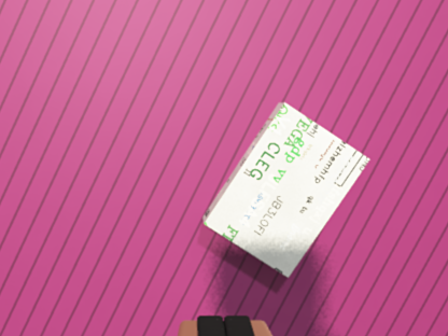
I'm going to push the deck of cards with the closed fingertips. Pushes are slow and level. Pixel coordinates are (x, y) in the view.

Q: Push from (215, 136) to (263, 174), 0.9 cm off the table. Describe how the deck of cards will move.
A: It slides along with almost no turn.

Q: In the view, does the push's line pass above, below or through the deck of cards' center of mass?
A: Through it

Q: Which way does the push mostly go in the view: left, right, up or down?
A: right
